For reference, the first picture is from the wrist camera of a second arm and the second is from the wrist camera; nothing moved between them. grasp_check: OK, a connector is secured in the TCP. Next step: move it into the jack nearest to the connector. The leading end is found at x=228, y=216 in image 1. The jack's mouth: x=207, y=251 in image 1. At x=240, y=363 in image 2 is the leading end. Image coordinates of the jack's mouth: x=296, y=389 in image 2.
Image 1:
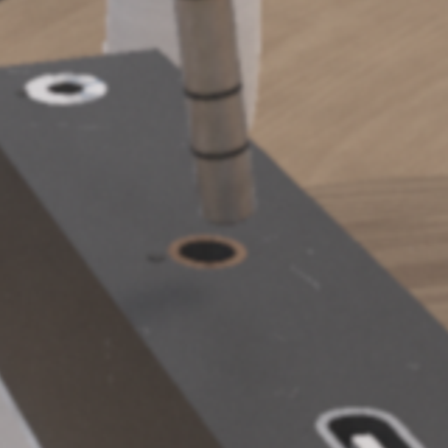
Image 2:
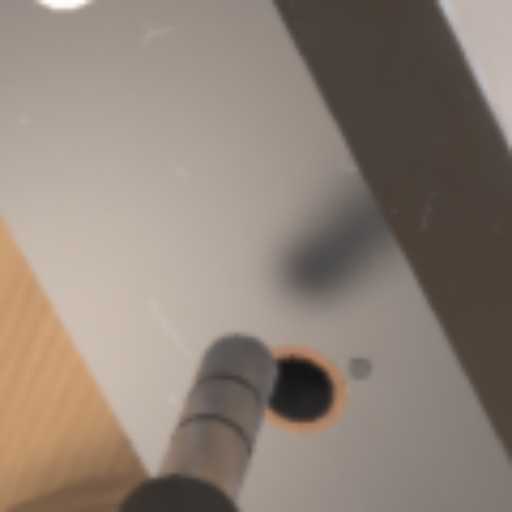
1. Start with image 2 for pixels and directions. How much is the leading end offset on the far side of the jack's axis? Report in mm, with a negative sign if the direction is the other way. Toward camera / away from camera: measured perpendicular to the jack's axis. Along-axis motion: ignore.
-4.6
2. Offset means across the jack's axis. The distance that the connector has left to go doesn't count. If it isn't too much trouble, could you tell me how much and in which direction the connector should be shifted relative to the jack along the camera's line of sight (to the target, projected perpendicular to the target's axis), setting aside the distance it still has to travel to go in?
4.6 mm away from the camera
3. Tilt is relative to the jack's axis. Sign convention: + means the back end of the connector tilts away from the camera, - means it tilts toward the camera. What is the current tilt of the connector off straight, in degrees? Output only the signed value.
-7
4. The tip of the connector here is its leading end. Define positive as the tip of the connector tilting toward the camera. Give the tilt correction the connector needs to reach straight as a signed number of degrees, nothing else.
7
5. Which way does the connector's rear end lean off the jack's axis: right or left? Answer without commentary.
Right
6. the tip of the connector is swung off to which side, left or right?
left
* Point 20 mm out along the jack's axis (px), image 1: x=214, y=98
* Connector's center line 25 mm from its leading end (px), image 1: x=205, y=20
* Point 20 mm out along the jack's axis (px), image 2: x=234, y=505
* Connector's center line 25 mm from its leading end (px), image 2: x=192, y=501
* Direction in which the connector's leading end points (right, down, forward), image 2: [0.29, -0.45, 0.84]
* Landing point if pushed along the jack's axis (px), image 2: x=265, y=321
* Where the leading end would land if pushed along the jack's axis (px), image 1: x=225, y=277
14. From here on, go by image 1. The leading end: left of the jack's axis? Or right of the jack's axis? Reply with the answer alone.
Right
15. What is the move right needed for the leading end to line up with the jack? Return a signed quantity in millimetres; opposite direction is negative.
-2.2
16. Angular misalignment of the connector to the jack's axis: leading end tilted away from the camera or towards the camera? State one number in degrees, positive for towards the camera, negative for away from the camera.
-3
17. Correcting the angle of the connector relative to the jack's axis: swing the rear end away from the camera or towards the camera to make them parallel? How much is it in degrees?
Away, 3 deg
